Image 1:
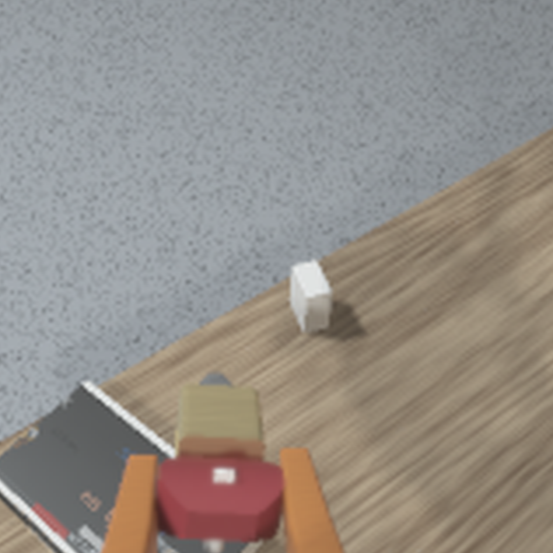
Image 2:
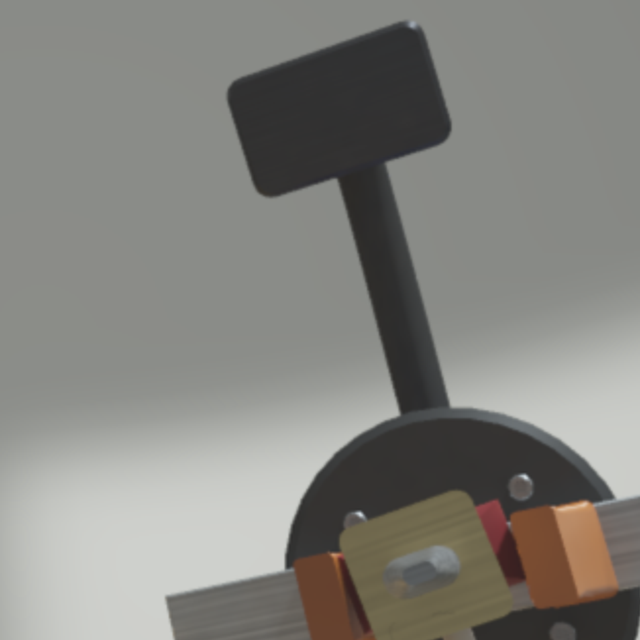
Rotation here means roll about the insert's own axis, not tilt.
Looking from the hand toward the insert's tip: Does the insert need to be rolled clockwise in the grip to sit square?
no

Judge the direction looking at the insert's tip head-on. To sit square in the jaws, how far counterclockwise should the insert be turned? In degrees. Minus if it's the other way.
-7.2

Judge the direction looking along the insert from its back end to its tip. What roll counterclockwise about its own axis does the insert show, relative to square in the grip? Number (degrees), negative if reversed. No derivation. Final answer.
-7.2

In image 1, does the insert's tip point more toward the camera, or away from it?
away
